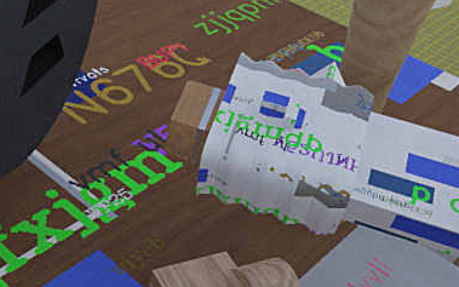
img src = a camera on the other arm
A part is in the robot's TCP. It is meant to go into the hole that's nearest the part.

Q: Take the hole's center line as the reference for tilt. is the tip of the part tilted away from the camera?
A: no
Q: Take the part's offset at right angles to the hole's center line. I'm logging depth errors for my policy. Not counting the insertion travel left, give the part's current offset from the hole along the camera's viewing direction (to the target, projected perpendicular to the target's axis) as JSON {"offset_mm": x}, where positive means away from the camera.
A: {"offset_mm": 7}
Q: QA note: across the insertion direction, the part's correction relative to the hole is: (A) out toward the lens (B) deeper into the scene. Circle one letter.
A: A
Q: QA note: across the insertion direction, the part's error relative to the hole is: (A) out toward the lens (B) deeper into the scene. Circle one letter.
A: B
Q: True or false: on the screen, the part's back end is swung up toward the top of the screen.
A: True
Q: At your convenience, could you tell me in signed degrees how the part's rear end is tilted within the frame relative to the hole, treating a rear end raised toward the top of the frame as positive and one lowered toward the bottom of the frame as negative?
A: +2°
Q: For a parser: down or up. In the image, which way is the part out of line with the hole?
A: down
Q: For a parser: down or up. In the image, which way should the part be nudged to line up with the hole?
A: up
